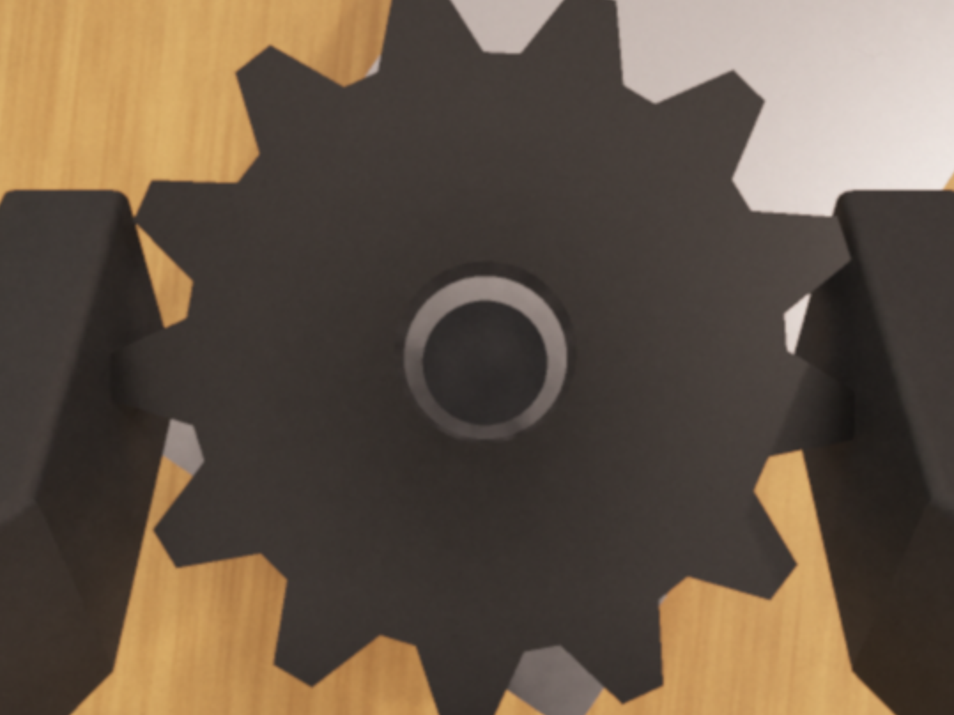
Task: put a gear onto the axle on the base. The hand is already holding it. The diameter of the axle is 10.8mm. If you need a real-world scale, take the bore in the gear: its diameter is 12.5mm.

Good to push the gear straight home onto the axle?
Yes. It's lined up and straight, so push it straight on.
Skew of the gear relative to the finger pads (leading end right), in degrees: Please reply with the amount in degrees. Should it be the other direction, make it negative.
0.0
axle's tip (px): (485, 362)
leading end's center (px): (485, 357)
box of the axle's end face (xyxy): [422, 300, 547, 425]
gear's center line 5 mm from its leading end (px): (485, 355)
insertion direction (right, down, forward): [0.00, 0.01, 1.00]
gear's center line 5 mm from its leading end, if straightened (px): (485, 355)
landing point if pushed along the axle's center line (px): (485, 362)
